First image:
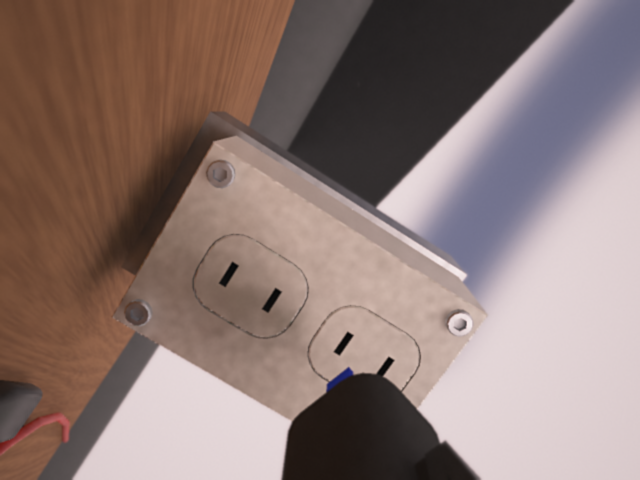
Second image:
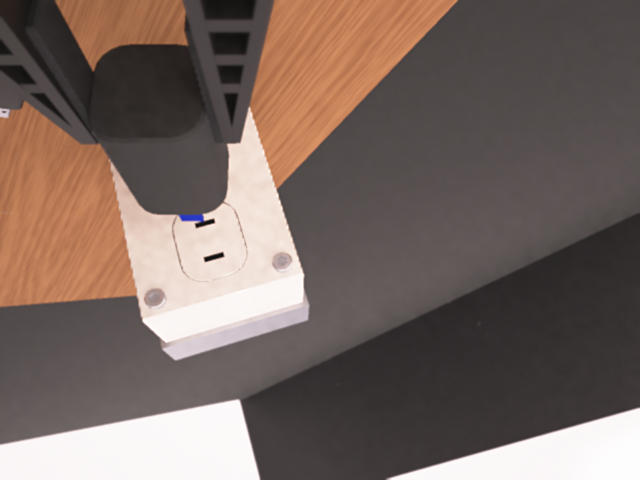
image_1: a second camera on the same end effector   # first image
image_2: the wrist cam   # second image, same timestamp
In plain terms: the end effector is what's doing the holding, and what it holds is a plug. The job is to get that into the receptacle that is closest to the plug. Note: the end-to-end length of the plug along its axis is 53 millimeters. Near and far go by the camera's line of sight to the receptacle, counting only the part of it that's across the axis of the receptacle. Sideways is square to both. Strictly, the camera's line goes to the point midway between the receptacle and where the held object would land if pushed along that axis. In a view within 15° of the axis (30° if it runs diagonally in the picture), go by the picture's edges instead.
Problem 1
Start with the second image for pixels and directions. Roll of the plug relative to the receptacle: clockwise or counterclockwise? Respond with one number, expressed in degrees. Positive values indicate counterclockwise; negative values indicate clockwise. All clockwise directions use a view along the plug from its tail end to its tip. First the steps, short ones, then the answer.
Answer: Across its tip, its midline runs from (183, 200) to (205, 199)
Matched to the receptacle, that would run from (183, 202) to (204, 197)
So it's rolled about 16° clockwise
So: -16
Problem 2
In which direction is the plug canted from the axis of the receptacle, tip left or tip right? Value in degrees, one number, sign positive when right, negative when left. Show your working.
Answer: Tip at (194, 199)
50 mm back along its center line: (151, 97)
If it were straight, that would be at (153, 96)
The difference has a component of 2.3 px left
At about 4.81 px/mm, that's 2.3 / 4.81 = 0.5 mm
Its tail end leans asin(0.5 / 50) = 1° that way, so its tip points right
So: 1
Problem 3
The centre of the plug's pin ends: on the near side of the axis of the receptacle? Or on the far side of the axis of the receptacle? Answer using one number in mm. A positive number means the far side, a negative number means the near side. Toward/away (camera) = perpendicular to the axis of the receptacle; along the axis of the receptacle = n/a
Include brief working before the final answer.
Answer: The second image: tip at (194, 199), receptacle at (209, 240)
The first image: tip at (358, 397), receptacle at (364, 356)
Let g be the gap along the axis, d the offset away from the second image's camera, and s the offset to the right in the second image
s ≈ 0.3 mm
In the second image it looks 12.6 mm out along the axis: 0.4 g + 0.92 d = 12.6
In the first image it looks 8.5 mm out along the axis: 0.42 g - 0.52 d - 0.74 s = 8.5
Solving: g = 24.5 mm, d = 3.0 mm
So: 3.0
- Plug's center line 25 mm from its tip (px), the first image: (365, 470)
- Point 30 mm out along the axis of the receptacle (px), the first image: (372, 417)
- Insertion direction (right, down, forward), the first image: [0.02, -0.22, 0.97]
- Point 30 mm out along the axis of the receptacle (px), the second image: (193, 200)
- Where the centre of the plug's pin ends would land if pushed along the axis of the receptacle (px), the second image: (207, 231)
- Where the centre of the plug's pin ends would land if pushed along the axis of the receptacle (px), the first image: (353, 350)
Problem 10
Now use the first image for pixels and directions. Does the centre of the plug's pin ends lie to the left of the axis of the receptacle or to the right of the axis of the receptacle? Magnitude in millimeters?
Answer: Left, 2.4 mm
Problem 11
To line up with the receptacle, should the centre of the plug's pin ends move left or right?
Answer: Right
